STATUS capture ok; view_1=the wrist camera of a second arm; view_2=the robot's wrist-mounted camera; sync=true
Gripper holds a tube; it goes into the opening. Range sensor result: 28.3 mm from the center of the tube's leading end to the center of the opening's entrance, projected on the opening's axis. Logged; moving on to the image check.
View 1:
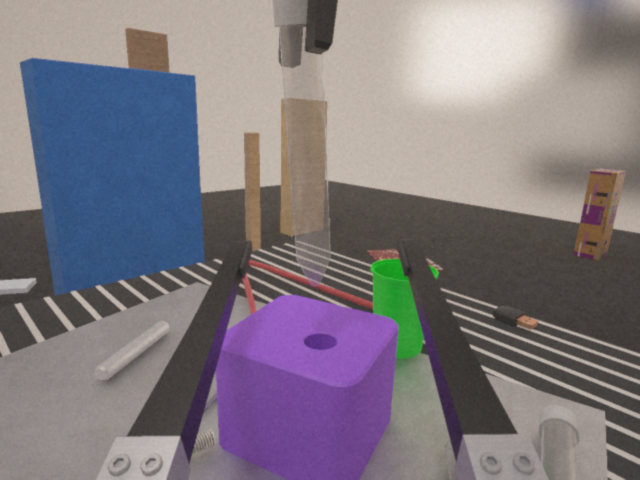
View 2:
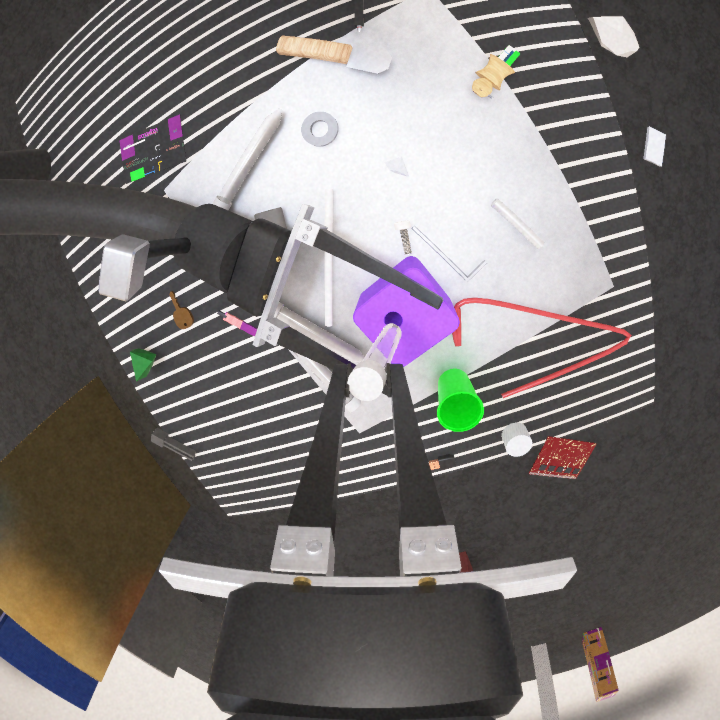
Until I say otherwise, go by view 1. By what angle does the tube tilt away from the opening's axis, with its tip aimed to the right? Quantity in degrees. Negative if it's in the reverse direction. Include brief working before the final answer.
Tip at (315, 284)
50 mm back along its center line: (309, 176)
If it were straight, that would be at (318, 173)
The difference has a component of 8.9 px to the left
At about 2.44 px/mm, that's 8.9 / 2.44 = 3.6 mm
Its tail end leans asin(3.6 / 50) = 4° that way, so its tip points to the right
=> 4
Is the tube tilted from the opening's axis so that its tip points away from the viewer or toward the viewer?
away
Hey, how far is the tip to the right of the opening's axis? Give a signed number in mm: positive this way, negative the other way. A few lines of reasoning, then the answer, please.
Tip at (315, 284), opening at (320, 340)
Gap along the axis ≈ 28.3 mm
Pushed straight in, it lands at (313, 340)
Its miss has a component of 6.8 px to the left
Scale that way ≈ 2.13 px/mm
Offset = 6.8 / 2.13 = 3.2 mm
=> -3.2
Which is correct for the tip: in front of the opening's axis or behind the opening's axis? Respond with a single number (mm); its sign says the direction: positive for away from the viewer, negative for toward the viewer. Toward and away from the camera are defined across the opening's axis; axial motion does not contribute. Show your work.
View 1: tip at (315, 284), opening at (320, 340)
View 2: tip at (393, 329), opening at (393, 320)
Let g be the gap along the axis, d the offset away from view 1's camera, and s the offset to the right in view 1
s ≈ -3.2 mm
In view 1 it looks 24.5 mm out along the axis: 0.87 g + 0.49 d = 24.5
In view 2 it looks 0.8 mm across the axis (right is positive): 0.93 d - 0.36 s = 0.8
Solving: g = 28.4 mm, d = -0.4 mm
=> -0.4
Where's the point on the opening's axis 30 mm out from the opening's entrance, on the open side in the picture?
(322, 280)
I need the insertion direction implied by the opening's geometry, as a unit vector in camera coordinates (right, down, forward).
[-0.03, 0.96, 0.27]
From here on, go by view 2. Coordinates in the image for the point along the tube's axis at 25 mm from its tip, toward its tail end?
(389, 337)
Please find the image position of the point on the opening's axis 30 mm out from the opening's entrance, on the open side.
(392, 333)
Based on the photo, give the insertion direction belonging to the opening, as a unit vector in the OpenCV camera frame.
[0.08, -0.44, 0.89]
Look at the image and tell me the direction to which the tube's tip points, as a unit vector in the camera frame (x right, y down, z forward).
[0.18, -0.32, 0.93]
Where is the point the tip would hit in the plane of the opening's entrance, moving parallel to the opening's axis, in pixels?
(394, 317)
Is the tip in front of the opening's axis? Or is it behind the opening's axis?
in front
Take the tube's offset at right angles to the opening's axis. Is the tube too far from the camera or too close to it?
Too close to the camera, by 3.1 mm.
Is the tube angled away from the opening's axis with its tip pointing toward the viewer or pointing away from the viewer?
away
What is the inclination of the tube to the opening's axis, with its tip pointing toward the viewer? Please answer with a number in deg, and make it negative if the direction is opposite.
-7
